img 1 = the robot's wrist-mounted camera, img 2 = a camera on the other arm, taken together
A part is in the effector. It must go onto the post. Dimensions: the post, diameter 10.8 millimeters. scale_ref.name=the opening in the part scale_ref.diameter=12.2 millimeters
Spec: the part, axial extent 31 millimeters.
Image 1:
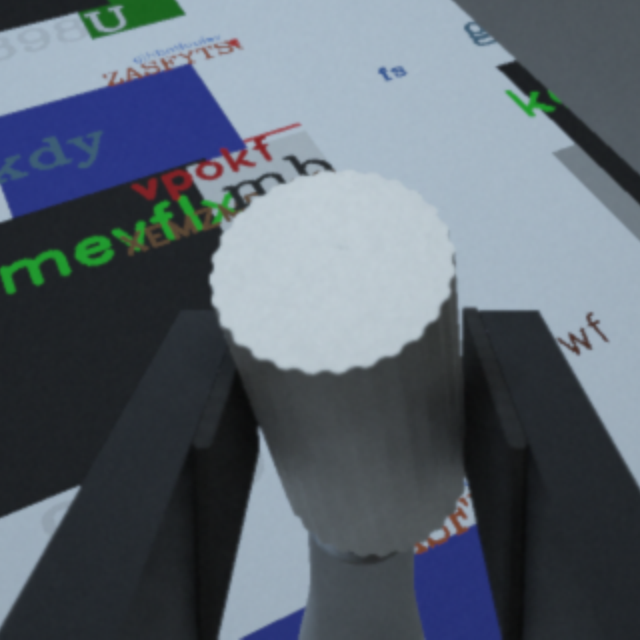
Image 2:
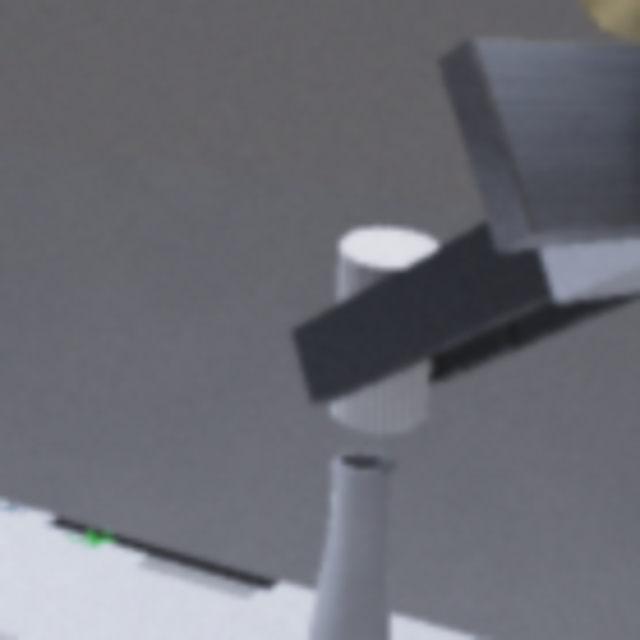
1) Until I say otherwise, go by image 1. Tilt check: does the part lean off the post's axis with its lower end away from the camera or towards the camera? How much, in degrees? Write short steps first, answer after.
If it were straight, the part would be seen about 33° from end-on
It's seen about 25° from end-on
Its top leans 33 - 25 = 8° towards the camera, so its lower end points away from the camera
Final answer: away, 8°
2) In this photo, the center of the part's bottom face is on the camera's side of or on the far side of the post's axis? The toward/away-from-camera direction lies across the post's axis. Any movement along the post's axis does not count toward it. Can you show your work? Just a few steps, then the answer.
Image 1: lower end at [374, 463], post at [361, 511]
Image 2: lower end at [377, 410], post at [364, 461]
Let g be the gap along the axis, d the offset away from image 1's camera, and s the offset to the right in image 1
s ≈ 1.2 mm
In image 1 it looks 4.1 mm out along the axis: 0.51 g + 0.86 d - 0.01 s = 4.1
In image 2 it looks 9.2 mm out along the axis: 0.93 g + 0.28 d + 0.22 s = 9.2
Solving: g = 9.9 mm, d = -1.1 mm
Final answer: camera's side
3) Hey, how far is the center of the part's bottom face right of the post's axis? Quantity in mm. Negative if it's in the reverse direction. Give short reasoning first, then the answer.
Lower end at [374, 463], post at [361, 511]
Gap along the axis ≈ 9.9 mm
Pushed straight on, it lands at [373, 522]
Its miss has a component of 12.2 px right
Scale that way ≈ 10.28 px/mm
Offset = 12.2 / 10.28 = 1.2 mm
Final answer: 1.2
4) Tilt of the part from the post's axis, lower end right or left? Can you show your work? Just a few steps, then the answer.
Lower end at [374, 463]
30 mm back along its center line: [333, 274]
If it were straight, that would be at [378, 226]
The difference has a component of 43.8 px left
At about 14.15 px/mm, that's 43.8 / 14.15 = 3.1 mm
Its top leans asin(3.1 / 30) = 6° that way, so its lower end points right
Final answer: right
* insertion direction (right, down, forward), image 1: [0.00, 0.76, 0.65]
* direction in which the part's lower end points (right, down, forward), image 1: [0.11, 0.65, 0.75]
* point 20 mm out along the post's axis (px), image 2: [372, 355]
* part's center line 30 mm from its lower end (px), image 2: [390, 254]
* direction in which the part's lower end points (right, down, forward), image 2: [-0.01, 0.82, 0.57]
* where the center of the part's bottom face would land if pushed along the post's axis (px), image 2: [373, 462]
